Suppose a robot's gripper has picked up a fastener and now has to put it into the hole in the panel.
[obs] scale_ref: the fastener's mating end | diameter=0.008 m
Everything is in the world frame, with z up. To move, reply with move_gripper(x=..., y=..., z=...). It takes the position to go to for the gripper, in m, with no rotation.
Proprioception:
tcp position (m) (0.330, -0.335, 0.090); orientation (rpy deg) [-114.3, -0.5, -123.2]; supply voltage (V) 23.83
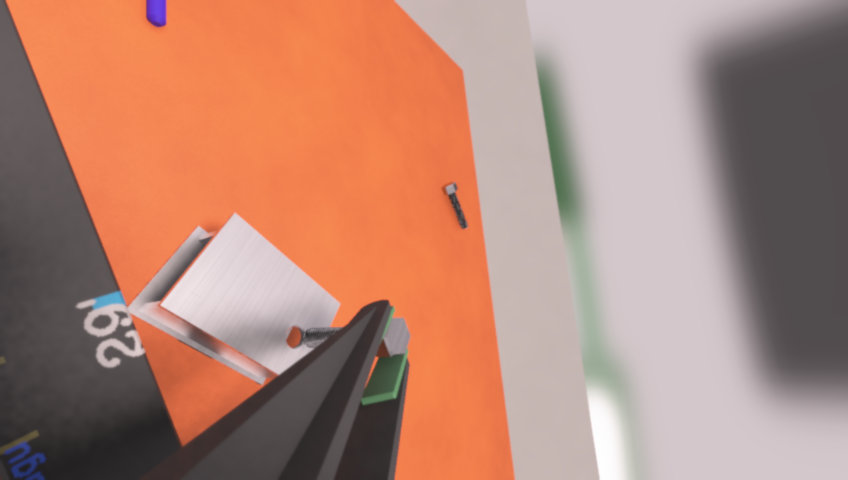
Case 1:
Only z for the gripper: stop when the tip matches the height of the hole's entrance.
move_gripper(x=0.330, y=-0.335, z=0.084)

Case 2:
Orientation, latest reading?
[-114.3, -0.5, -123.2]
